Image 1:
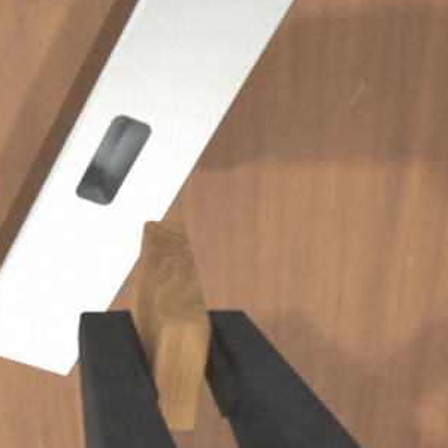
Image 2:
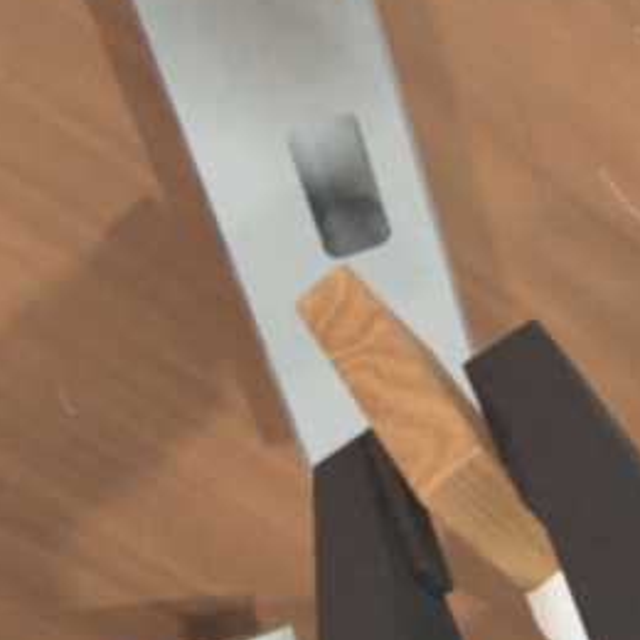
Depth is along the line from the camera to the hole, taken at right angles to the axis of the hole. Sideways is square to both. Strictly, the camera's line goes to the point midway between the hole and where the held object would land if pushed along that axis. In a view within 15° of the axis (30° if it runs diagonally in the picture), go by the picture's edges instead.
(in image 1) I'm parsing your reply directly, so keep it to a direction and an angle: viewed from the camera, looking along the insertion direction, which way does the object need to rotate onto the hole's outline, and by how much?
clockwise 21°
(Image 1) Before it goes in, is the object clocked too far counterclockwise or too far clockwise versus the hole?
counterclockwise
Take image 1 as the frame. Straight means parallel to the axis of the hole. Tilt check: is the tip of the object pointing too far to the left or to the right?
right
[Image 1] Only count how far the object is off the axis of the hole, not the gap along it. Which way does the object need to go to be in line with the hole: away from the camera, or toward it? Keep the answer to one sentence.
It needs to go toward the camera.
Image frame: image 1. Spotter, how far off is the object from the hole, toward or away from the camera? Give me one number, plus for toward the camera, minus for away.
-3 mm
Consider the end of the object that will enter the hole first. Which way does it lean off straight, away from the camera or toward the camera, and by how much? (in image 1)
Away from the camera, 8°
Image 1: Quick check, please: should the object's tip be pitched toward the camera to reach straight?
Yes
